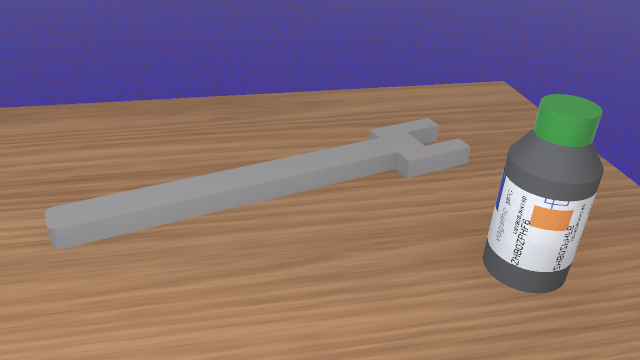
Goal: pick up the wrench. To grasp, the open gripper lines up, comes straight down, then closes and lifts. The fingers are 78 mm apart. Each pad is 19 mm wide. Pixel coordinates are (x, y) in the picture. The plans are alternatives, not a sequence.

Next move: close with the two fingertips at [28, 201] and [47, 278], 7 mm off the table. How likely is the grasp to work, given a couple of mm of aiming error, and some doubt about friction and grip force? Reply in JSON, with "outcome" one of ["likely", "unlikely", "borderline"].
{"outcome": "unlikely"}

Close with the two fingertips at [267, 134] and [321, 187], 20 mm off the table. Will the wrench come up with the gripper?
No.

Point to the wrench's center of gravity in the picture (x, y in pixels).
[295, 173]

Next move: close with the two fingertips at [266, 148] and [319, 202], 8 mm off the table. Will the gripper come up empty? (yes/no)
no

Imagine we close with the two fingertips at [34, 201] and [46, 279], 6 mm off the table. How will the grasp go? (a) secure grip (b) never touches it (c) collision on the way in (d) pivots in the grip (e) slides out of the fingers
e

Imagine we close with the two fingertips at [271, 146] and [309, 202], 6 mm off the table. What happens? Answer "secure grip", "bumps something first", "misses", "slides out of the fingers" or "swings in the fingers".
slides out of the fingers

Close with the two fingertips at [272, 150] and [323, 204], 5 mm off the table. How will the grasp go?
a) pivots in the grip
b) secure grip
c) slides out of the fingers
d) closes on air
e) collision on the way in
b

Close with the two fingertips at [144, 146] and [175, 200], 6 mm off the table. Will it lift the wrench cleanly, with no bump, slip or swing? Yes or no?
No

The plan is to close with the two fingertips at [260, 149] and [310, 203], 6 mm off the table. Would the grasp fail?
No
